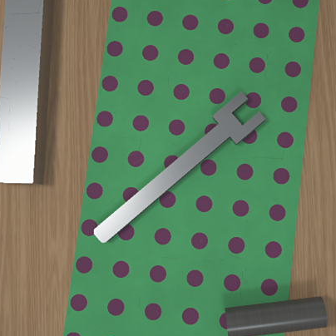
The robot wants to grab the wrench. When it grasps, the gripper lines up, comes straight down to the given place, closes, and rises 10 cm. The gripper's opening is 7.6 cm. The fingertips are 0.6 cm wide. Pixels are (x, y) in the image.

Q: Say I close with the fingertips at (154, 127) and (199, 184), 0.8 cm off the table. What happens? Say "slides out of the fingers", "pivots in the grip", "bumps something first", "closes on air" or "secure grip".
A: secure grip
